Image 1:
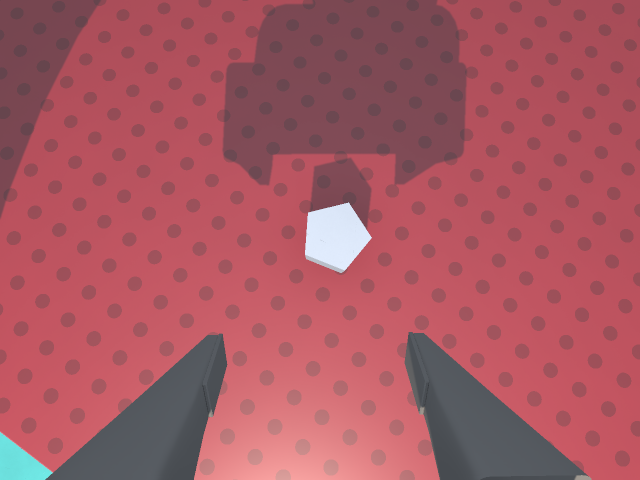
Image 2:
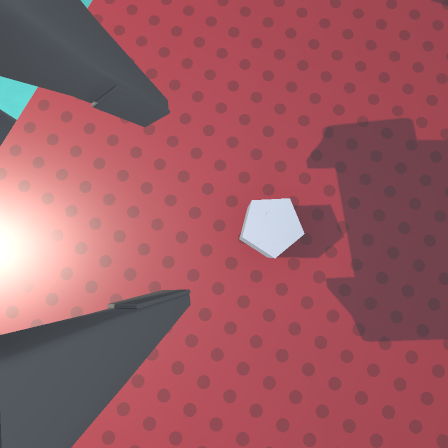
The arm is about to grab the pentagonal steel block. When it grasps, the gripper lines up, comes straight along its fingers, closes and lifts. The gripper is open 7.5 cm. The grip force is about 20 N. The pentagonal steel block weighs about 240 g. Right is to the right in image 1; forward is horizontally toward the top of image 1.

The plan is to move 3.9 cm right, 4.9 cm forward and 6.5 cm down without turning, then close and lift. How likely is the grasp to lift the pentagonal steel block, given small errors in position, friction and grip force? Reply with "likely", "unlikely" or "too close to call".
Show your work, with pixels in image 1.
Open fingertips: [318, 248] and [442, 247]
Their height above the table: 1.8 cm
Way in: a finger hits the pentagonal steel block at [318, 259].
Answer: unlikely
